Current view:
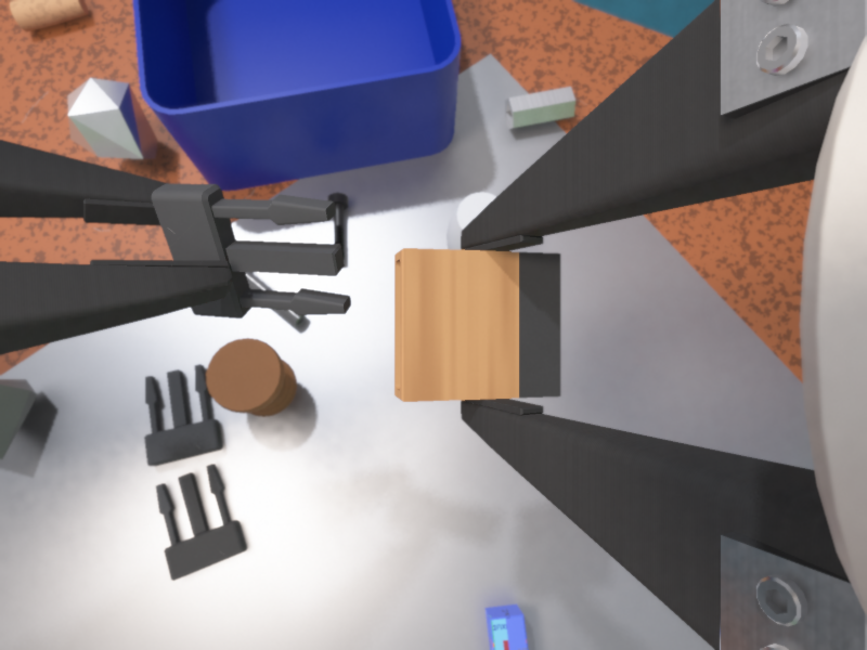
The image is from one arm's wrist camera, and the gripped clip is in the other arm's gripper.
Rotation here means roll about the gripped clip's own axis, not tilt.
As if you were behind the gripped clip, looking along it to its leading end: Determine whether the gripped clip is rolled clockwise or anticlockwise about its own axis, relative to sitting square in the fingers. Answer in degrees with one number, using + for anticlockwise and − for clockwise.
+30

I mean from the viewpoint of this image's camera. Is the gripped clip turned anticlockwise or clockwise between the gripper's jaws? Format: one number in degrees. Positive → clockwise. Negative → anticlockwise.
+30
